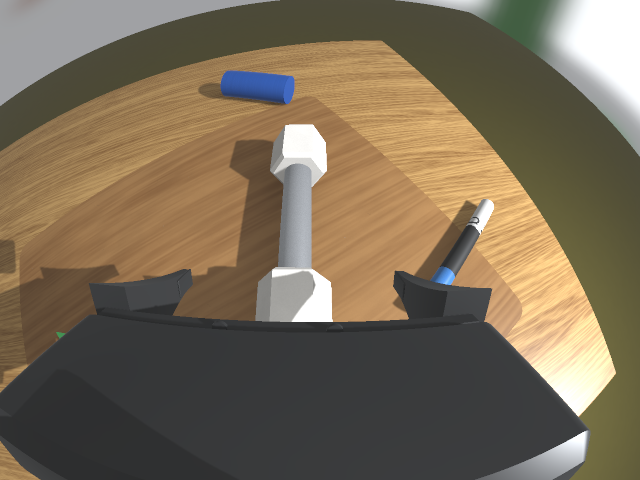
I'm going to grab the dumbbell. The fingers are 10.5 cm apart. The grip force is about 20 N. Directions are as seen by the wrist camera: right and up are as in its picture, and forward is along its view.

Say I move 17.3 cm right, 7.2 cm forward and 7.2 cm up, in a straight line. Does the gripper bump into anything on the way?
No.
